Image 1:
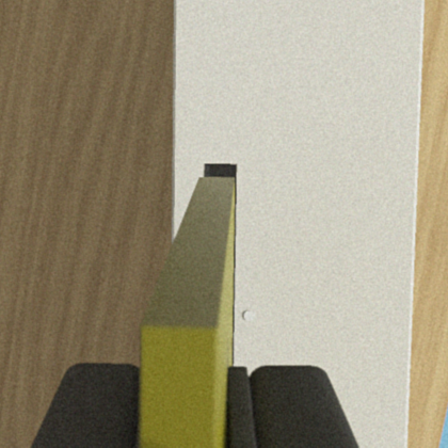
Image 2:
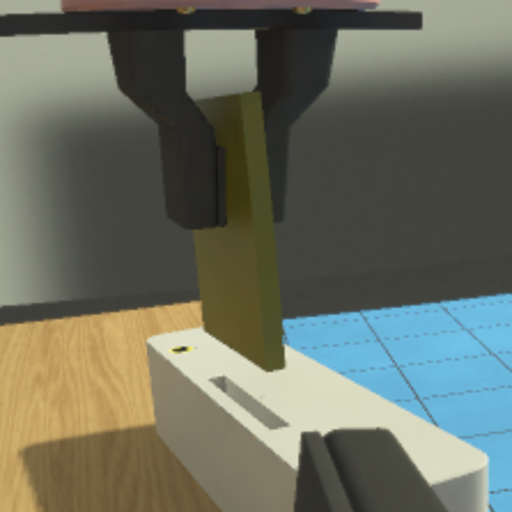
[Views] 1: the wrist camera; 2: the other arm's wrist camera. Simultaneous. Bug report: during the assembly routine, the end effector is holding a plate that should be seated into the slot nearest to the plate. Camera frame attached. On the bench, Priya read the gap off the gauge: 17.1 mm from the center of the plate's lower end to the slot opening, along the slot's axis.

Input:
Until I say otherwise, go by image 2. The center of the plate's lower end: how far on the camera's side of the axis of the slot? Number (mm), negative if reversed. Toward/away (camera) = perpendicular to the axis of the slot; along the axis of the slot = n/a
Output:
-0.2

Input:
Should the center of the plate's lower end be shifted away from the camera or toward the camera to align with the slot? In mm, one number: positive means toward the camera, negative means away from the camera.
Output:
+0.2
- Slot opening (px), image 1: [217, 314]
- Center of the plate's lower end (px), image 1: [214, 344]
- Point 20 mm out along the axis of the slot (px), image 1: [213, 351]
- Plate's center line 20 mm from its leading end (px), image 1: [209, 391]
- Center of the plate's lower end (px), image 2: [240, 348]
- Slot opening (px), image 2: [245, 400]
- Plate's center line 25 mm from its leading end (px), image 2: [233, 269]
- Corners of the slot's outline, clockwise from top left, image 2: [207, 379], [224, 375], [291, 425], [270, 430]
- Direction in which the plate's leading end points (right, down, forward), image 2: [0.11, 0.99, 0.10]
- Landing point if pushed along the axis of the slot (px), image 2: [245, 400]
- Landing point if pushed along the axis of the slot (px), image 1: [218, 313]

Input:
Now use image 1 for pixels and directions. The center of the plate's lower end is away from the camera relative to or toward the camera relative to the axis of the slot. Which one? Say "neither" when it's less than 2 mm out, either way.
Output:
neither
